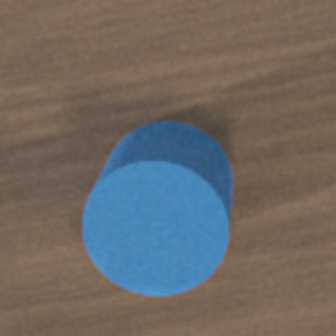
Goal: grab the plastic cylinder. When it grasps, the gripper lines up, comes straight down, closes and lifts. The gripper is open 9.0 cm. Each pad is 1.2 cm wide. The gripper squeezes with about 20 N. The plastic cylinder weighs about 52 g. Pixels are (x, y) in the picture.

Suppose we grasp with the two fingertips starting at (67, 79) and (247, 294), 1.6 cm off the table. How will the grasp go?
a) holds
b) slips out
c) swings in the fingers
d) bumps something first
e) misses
a
